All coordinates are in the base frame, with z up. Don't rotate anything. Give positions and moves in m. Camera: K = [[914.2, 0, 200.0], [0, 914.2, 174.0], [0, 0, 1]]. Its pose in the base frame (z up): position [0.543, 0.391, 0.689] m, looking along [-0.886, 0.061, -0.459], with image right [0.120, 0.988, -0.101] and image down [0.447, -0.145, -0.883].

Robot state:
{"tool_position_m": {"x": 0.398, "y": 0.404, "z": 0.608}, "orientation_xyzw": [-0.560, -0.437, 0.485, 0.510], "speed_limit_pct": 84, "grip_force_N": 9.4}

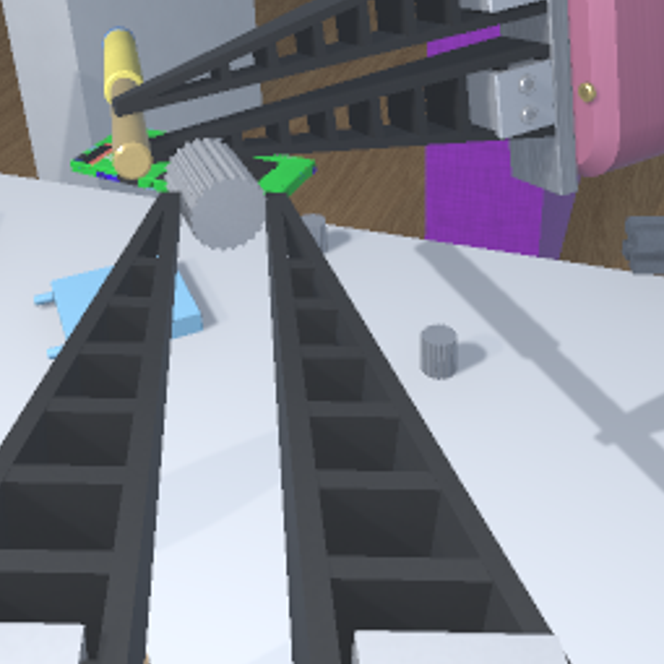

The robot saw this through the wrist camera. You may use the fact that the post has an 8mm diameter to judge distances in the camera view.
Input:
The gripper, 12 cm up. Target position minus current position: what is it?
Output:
{"x": 0.000, "y": 0.000, "z": 0.120}

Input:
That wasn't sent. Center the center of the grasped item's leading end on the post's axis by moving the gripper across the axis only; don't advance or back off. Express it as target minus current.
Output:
{"x": 0.000, "y": -0.013, "z": 0.001}
